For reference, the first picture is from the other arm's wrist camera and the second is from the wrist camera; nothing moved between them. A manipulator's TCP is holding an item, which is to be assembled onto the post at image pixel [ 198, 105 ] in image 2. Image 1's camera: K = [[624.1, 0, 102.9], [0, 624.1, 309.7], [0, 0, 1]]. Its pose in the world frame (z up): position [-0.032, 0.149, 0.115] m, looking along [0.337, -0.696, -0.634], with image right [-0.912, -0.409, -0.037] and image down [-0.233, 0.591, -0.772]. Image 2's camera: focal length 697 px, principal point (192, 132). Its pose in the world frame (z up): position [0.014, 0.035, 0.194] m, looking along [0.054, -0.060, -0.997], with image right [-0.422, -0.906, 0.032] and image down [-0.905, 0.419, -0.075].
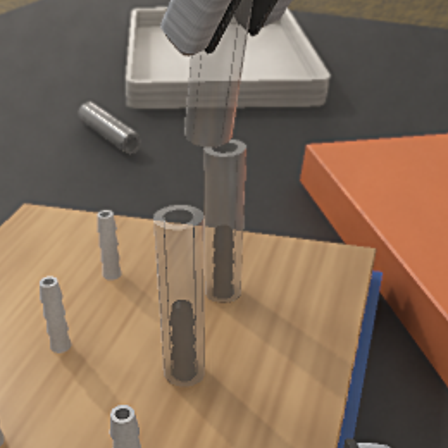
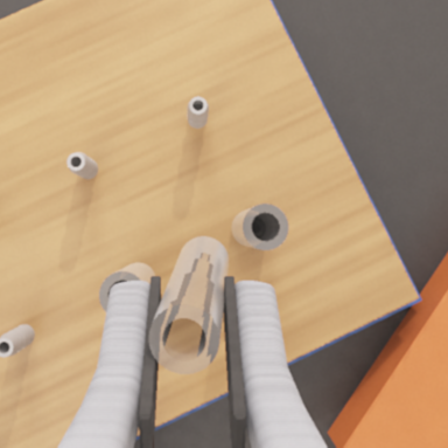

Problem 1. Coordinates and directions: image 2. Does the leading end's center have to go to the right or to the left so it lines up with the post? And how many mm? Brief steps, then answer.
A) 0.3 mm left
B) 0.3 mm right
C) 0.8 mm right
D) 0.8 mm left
Leading end at (204, 260), post at (198, 105)
Gap along the axis ≈ 29.4 mm
Pushed straight on, it lands at (201, 255)
Its miss has a component of 3.5 px to the right
Scale that way ≈ 4.33 px/mm
Offset = 3.5 / 4.33 = 0.8 mm
Answer: D
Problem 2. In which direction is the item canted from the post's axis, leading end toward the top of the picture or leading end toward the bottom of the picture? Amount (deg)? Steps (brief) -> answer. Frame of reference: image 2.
Leading end at (204, 260)
30 mm back along its center line: (190, 314)
If it were straight, that would be at (207, 268)
The difference has a component of 46.3 px toward the bottom of the picture
At about 7.18 px/mm, that's 46.3 / 7.18 = 6.4 mm
Its tail end leans asin(6.4 / 30) = 12° that way, so its leading end points toward the top of the picture
Answer: Up, 12°
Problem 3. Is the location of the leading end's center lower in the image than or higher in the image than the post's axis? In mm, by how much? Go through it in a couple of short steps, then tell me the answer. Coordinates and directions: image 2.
Leading end at (204, 260), post at (198, 105)
Gap along the axis ≈ 29.4 mm
Pushed straight on, it lands at (201, 255)
Its miss has a component of 150.0 px toward the bottom of the picture
Scale that way ≈ 4.34 px/mm
Offset = 150.0 / 4.34 = 34.6 mm
Answer: Lower, 34.6 mm
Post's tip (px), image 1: (105, 214)
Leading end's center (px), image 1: (207, 134)
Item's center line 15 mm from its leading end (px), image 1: (216, 61)
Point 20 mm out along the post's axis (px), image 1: (96, 140)
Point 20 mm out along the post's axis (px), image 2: (198, 87)
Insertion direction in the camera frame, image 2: [0.00, 0.14, 0.99]
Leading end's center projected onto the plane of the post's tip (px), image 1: (208, 260)
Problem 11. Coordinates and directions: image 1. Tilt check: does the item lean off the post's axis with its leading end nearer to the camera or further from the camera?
Further
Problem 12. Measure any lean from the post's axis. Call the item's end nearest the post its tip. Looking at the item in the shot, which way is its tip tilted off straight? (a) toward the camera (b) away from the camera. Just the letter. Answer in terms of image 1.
b
